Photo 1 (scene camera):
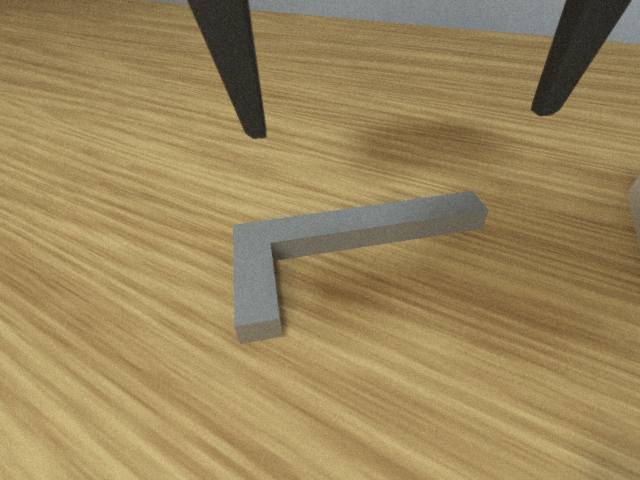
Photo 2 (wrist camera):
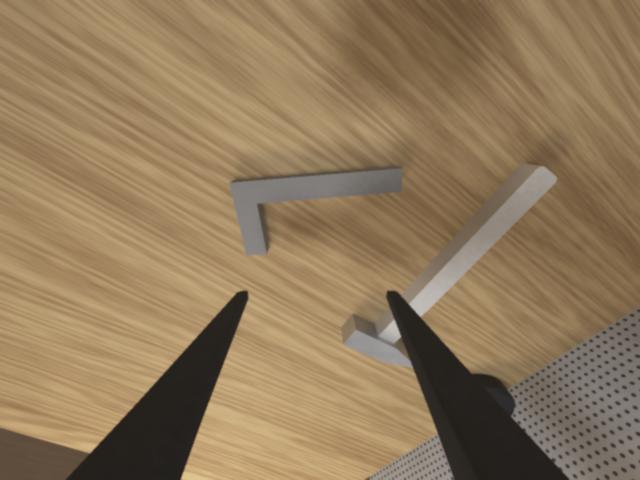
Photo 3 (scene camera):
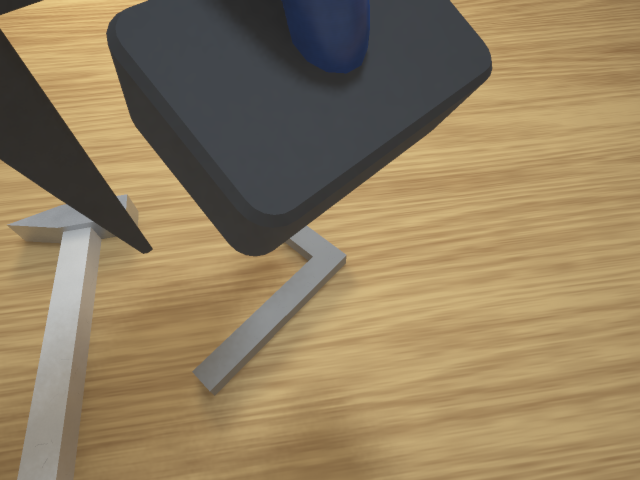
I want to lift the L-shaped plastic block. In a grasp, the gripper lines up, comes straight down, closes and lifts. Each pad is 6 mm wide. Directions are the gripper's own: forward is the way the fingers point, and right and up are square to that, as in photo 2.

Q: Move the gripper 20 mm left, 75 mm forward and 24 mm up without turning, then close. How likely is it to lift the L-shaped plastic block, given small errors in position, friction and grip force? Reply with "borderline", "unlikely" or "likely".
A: unlikely
